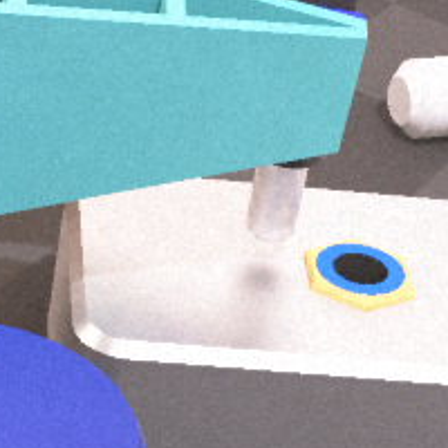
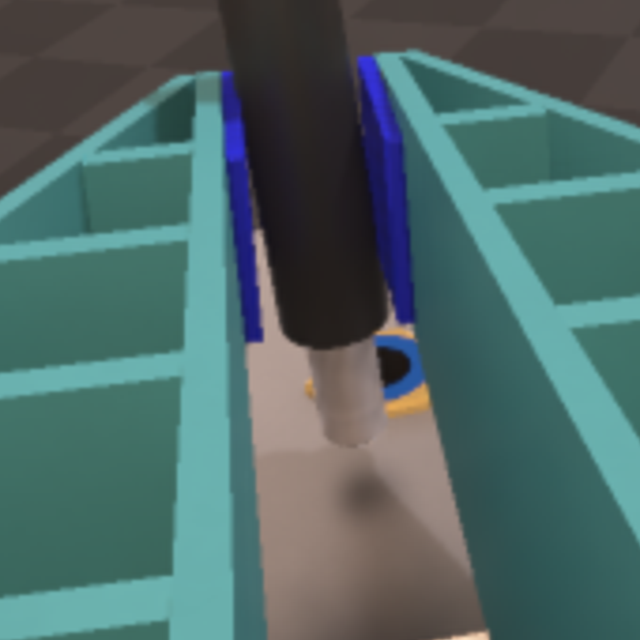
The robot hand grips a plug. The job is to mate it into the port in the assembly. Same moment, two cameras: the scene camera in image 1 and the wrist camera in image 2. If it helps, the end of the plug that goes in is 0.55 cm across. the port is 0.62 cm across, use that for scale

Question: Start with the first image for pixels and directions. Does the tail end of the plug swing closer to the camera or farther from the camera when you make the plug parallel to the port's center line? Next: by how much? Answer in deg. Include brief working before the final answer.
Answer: If it were straight, the plug would be seen about 58° from end-on
It's seen about 59° from end-on
Its tail end leans 59 - 58 = 1° farther from the camera, so its tip points closer to the camera
Answer: closer, 1°
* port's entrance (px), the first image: (360, 269)
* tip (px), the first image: (269, 233)
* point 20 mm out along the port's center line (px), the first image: (395, 112)
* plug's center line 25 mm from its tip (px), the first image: (308, 32)
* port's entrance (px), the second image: (376, 367)
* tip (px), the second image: (355, 431)
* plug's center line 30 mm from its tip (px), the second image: (296, 98)
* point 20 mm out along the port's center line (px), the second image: (346, 166)
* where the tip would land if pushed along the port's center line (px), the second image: (358, 447)
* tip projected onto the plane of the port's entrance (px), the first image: (266, 244)

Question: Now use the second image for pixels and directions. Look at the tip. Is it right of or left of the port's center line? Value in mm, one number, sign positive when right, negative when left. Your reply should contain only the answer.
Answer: -2.6

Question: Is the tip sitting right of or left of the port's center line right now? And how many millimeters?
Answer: left, 2.6 mm
